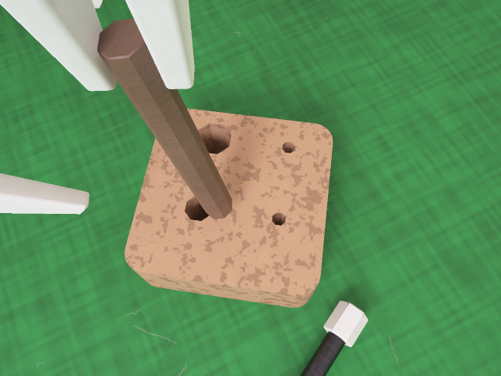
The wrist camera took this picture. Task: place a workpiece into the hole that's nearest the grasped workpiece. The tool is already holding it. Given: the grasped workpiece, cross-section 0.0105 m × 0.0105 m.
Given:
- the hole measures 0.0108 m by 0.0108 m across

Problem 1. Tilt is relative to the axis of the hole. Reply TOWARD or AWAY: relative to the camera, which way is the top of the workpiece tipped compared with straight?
AWAY
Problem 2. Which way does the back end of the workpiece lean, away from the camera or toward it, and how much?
Away from the camera, 3 degrees.
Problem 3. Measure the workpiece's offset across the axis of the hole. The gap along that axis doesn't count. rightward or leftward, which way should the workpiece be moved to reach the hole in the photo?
leftward
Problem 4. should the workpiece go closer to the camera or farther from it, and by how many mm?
farther from the camera, 5.2 mm
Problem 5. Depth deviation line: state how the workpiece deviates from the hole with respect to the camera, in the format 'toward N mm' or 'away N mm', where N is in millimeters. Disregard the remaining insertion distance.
toward 5.2 mm
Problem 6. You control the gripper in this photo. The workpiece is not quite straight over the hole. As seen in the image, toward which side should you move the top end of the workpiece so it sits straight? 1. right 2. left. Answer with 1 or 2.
1
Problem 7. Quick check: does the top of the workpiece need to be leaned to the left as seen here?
No.
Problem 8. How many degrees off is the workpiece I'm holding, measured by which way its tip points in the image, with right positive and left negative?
7°
